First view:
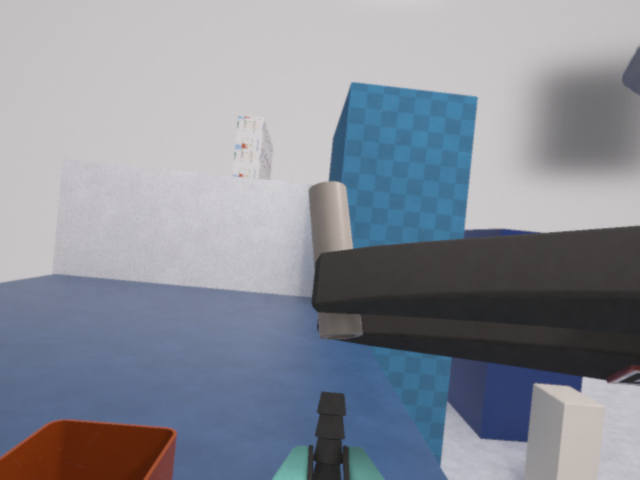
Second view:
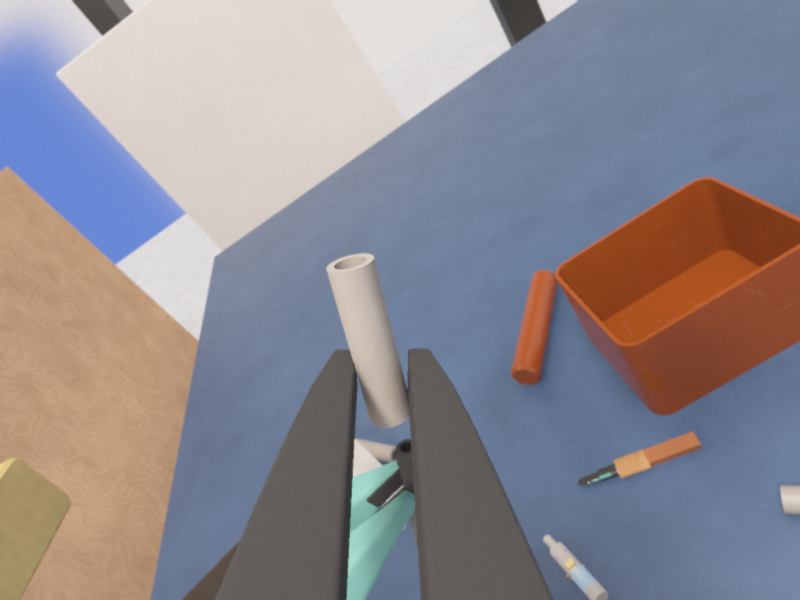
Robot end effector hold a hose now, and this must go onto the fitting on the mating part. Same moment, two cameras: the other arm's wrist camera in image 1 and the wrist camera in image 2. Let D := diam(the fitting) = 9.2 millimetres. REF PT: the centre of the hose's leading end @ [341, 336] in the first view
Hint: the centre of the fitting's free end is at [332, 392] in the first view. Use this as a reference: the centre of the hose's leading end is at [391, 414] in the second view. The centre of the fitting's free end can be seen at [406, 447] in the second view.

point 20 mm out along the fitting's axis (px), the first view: [337, 327]
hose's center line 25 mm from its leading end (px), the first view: [334, 262]
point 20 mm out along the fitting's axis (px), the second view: [394, 403]
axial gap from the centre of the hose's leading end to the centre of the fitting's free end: 17 mm
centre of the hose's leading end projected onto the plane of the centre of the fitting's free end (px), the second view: [401, 451]
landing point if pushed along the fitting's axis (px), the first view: [337, 392]
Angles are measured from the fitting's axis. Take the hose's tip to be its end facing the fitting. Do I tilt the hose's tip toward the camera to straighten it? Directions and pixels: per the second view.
No.
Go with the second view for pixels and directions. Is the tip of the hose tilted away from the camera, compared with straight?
No
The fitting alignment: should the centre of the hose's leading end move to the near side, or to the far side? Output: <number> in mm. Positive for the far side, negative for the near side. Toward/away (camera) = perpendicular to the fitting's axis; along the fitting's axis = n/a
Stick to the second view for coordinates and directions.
+1
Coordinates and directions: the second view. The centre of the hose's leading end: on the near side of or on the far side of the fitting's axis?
near side
